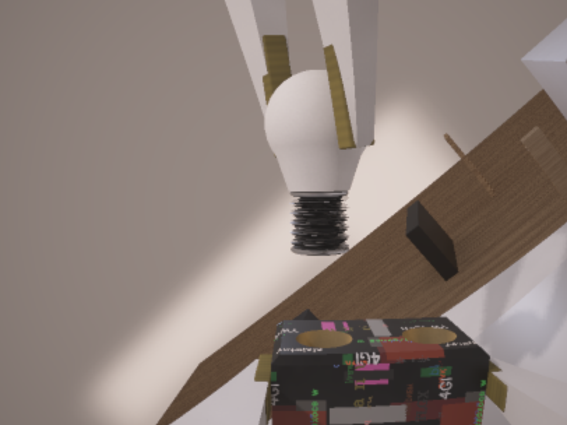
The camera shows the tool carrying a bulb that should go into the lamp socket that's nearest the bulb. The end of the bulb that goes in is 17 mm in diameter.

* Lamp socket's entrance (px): (324, 338)
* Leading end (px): (319, 251)
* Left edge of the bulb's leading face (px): (292, 251)
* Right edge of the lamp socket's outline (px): (352, 338)
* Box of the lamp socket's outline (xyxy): [295, 330, 352, 347]
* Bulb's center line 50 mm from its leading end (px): (317, 73)
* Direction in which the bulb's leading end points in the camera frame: [0.01, 1.00, 0.06]
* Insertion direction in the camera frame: [0.00, 1.00, 0.04]
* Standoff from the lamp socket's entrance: 29 mm
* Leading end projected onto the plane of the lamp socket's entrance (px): (319, 349)
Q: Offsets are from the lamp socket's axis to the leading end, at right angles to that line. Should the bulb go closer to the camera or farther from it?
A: Farther
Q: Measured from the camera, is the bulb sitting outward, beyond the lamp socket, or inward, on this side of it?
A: Inward
